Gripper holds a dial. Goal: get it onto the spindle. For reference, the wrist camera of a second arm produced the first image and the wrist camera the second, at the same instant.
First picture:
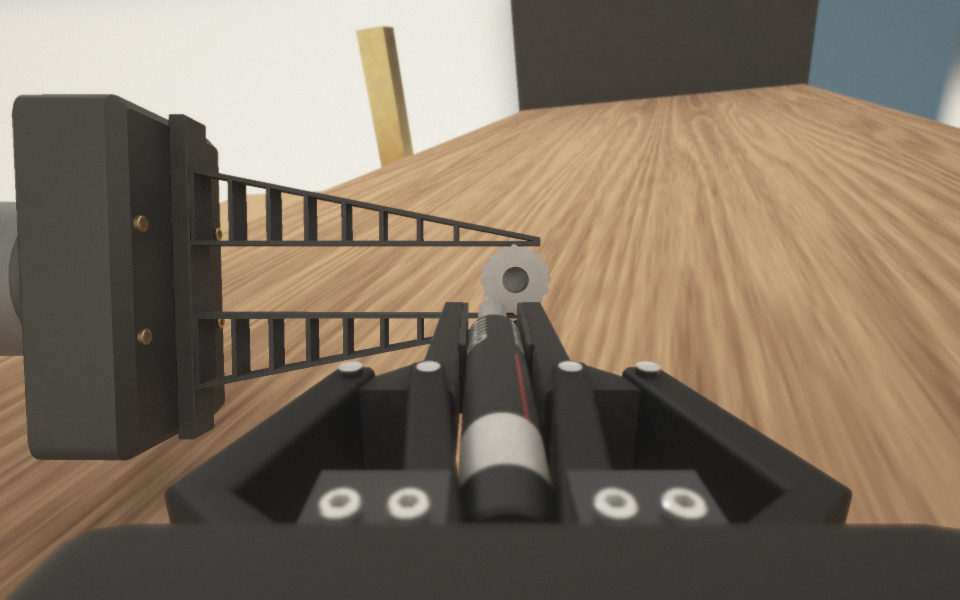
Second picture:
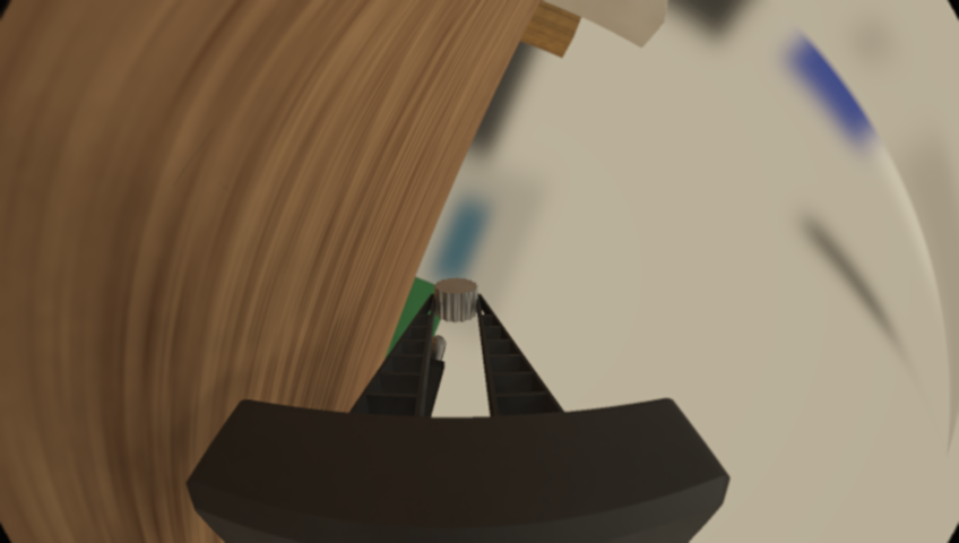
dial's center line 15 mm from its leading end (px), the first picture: [513, 279]
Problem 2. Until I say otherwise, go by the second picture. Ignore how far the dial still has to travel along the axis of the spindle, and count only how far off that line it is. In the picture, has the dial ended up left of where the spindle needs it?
No
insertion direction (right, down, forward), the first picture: [0.00, 0.30, -0.96]
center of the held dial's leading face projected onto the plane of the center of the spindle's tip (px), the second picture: [450, 332]
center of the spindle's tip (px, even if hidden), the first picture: [491, 310]
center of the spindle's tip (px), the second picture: [439, 337]
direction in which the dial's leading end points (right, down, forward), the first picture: [-0.01, 0.06, -1.00]
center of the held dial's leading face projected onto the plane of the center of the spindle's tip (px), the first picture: [518, 290]
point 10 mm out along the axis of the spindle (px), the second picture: [443, 322]
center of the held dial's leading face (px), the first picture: [515, 280]
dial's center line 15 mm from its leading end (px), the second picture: [456, 288]
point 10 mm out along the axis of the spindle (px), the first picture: [491, 301]
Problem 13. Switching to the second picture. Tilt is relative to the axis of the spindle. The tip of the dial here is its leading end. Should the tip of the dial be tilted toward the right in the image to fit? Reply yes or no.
no
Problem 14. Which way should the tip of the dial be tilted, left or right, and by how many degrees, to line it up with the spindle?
Left, 14 degrees
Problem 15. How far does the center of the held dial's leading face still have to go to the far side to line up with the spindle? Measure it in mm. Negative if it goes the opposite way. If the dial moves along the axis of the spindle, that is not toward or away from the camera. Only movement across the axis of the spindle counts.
-8.7
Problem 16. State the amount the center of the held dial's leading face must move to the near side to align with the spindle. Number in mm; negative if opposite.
8.7
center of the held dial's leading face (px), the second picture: [456, 312]
